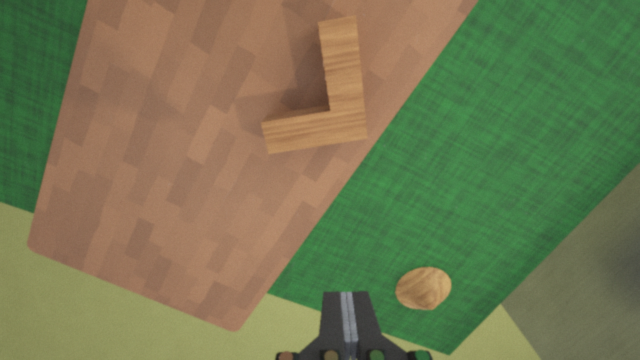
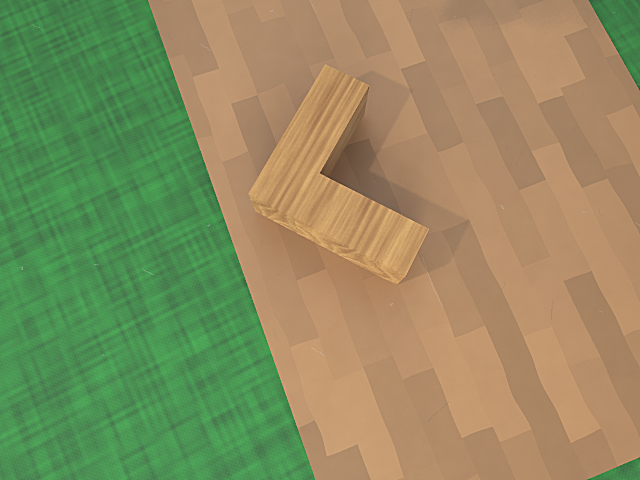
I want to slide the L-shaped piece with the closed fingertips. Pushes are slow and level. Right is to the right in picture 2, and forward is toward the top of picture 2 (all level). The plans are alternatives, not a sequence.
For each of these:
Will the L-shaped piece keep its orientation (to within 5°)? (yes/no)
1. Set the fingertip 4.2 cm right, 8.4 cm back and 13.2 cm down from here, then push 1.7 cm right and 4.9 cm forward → yes
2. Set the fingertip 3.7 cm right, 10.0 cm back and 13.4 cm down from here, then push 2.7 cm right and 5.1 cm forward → no
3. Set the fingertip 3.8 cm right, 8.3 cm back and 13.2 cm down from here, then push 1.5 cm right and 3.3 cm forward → yes
